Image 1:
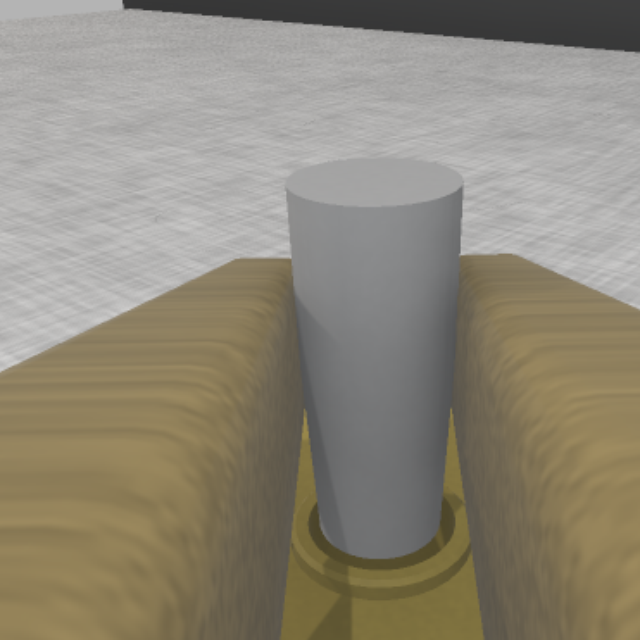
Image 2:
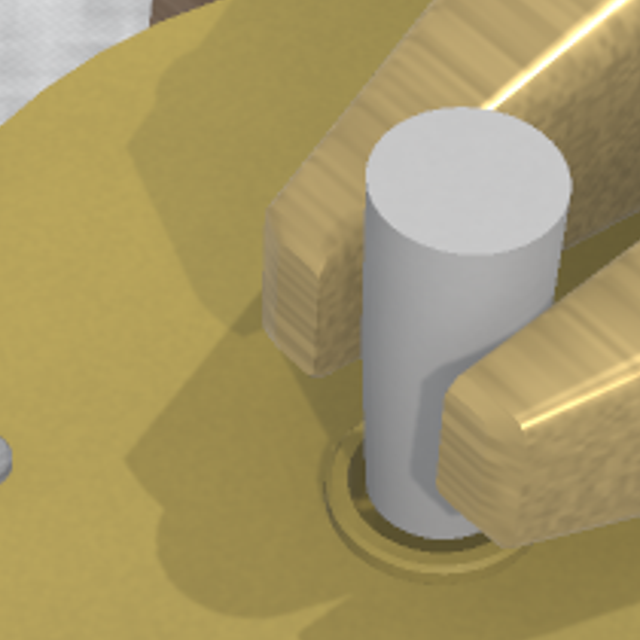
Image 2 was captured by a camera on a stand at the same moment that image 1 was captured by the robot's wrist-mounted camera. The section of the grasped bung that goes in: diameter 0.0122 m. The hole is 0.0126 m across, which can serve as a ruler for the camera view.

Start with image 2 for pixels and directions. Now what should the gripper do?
It's lined up and straight, so slide it straight in.
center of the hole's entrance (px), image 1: (381, 519)
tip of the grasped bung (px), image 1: (380, 518)
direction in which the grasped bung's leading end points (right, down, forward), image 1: [0.01, 0.93, 0.37]
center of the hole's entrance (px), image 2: (437, 480)
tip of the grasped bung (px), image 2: (439, 480)
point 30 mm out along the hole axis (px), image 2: (466, 179)
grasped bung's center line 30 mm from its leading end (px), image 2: (468, 179)
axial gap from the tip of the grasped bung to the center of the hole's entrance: 0 mm
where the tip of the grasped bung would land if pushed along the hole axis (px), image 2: (439, 481)
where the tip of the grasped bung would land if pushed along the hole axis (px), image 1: (380, 519)
